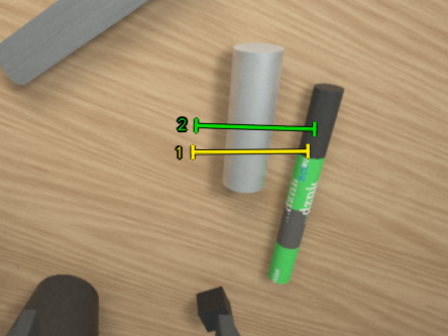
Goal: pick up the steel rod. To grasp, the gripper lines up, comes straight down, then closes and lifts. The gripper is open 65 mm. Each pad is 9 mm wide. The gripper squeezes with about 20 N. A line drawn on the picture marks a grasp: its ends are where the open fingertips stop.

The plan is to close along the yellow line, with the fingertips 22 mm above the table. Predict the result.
It slips out of the fingers as they lift.
